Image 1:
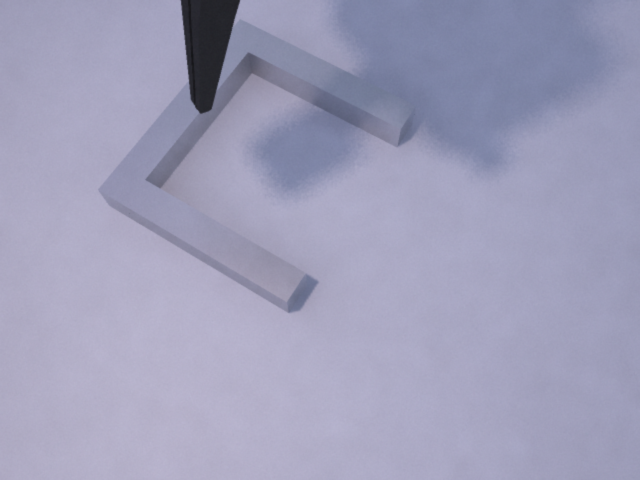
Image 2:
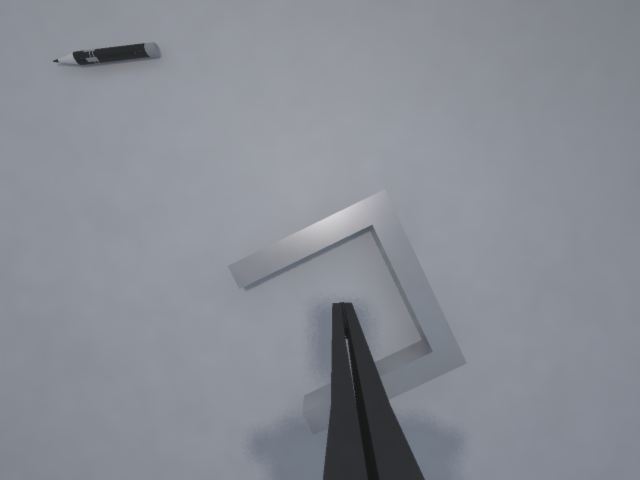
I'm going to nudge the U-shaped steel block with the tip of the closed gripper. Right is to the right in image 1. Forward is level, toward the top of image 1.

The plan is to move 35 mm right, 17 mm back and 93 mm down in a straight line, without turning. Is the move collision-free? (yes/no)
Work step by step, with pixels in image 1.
Path of the gripper's tip: (201, 107) to (280, 213)
Height above the table: 110 mm to 17 mm
Nothing is in the way.
Answer: yes
